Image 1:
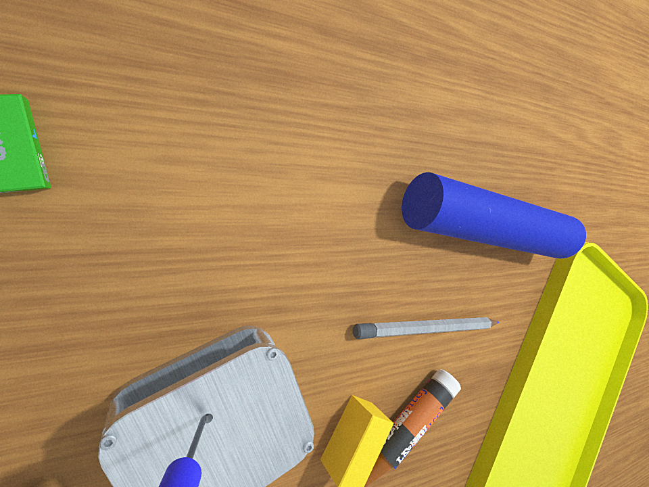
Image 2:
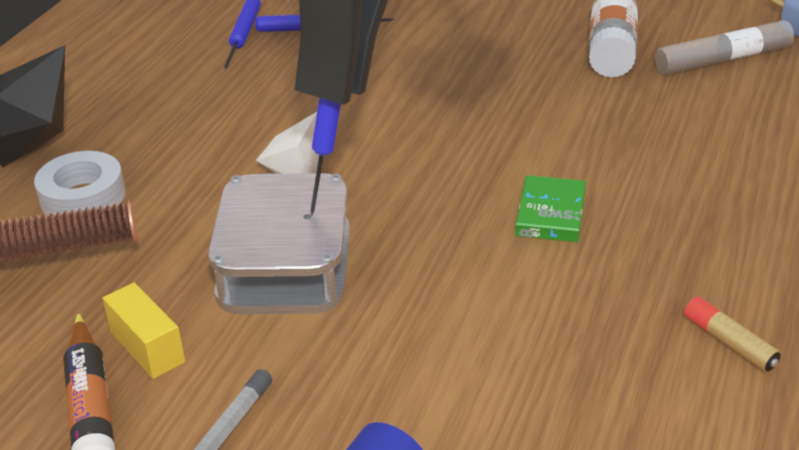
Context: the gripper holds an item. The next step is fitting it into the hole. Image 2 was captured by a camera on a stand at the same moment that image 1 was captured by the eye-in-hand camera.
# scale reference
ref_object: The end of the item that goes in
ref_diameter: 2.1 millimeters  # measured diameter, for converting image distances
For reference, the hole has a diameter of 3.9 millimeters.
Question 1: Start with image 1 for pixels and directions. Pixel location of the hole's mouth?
(207, 418)
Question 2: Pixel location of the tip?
(205, 415)
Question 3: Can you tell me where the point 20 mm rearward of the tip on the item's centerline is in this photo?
(193, 446)
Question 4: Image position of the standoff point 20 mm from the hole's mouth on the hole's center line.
(215, 453)
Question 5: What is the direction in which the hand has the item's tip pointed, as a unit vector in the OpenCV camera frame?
[-0.16, 0.01, 0.99]
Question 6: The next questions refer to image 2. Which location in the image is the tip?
(311, 216)
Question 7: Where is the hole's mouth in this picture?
(307, 216)
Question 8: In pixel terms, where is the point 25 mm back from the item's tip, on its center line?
(319, 166)
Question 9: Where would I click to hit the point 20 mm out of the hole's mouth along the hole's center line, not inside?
(303, 181)
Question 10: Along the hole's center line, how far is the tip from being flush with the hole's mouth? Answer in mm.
0.2 mm
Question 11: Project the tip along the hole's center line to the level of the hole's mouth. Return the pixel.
(311, 216)
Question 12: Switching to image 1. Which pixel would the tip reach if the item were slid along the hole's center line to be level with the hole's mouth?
(205, 414)
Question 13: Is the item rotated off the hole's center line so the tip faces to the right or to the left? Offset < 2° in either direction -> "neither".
right
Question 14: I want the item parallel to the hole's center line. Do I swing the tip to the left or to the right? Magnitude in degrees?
15° left
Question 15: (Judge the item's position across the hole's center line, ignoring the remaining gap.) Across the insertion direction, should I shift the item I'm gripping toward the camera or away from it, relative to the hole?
I should shift it away from the camera.
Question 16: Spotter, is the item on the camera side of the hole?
Yes
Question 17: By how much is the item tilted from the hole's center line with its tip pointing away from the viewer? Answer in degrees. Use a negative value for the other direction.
9
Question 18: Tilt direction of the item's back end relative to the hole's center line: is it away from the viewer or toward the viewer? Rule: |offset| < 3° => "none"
toward
